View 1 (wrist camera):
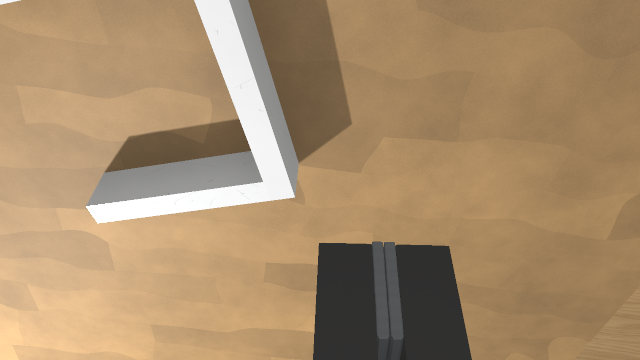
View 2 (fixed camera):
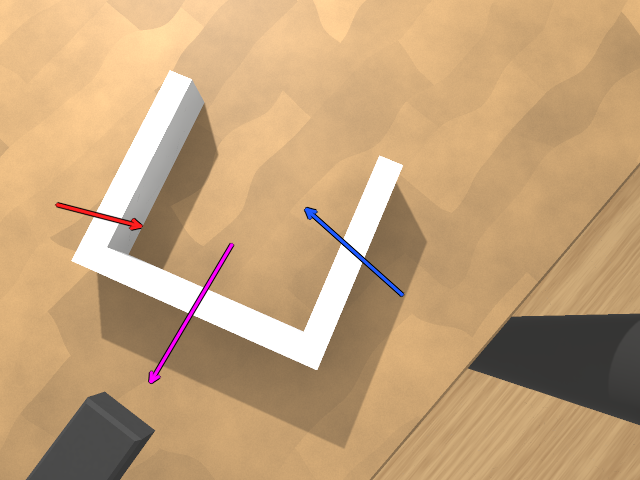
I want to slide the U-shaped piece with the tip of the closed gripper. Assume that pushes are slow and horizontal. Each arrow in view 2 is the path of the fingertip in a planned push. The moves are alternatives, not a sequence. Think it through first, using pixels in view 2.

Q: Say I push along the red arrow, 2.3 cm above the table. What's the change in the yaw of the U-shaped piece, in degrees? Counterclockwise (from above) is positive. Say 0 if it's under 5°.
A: Center of mass: (231, 245)
Path: (57, 204) to (140, 226)
Looking along the push, its line passes 0.3 cm right of the center of mass.
That leaves almost no lever to turn it.
Answer: 0

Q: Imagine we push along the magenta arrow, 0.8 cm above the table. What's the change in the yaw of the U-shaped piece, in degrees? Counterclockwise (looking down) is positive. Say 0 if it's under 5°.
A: Center of mass: (231, 245)
Path: (231, 244) to (150, 381)
Looking along the push, its line passes 0.2 cm right of the center of mass.
That leaves almost no lever to turn it.
Answer: 0
